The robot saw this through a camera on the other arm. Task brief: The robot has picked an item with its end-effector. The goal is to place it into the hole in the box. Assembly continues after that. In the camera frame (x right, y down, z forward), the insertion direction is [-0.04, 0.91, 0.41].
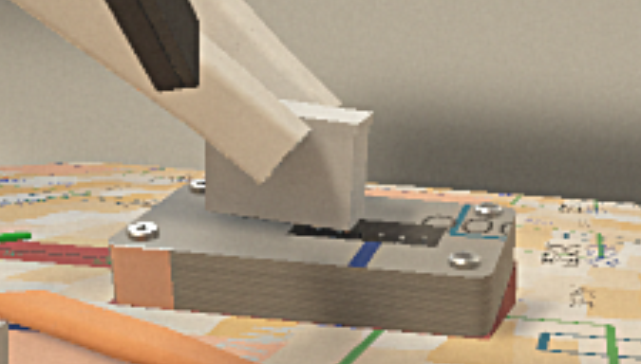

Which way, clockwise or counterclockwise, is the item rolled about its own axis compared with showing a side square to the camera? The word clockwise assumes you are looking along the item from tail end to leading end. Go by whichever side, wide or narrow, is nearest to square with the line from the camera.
clockwise
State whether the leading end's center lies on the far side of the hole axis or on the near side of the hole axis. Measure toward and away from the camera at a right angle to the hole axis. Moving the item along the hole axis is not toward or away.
far side
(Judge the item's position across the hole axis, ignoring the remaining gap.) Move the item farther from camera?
No
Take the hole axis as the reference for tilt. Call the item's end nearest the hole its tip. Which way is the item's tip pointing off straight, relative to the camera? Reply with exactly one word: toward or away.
toward
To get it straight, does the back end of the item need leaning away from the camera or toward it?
Toward the camera
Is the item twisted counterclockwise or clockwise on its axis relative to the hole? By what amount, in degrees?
0°
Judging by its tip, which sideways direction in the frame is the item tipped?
Left
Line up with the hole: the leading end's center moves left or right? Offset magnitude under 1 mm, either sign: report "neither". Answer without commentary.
right
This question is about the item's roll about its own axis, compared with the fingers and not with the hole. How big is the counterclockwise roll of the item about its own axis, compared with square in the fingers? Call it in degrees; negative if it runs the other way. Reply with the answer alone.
0
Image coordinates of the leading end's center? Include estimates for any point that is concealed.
[286, 214]
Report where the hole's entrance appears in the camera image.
[368, 230]
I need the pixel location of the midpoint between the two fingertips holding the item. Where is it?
[303, 142]
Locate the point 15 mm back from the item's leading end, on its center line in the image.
[288, 139]
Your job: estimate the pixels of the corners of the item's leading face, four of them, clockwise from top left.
[205, 212], [226, 197], [363, 216], [349, 232]
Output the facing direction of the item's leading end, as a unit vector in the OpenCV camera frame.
[-0.10, 0.92, 0.37]
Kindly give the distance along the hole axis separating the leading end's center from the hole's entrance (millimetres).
1.2
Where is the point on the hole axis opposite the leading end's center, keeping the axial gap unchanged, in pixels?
[368, 224]
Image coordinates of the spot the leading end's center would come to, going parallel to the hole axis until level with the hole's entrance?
[286, 219]
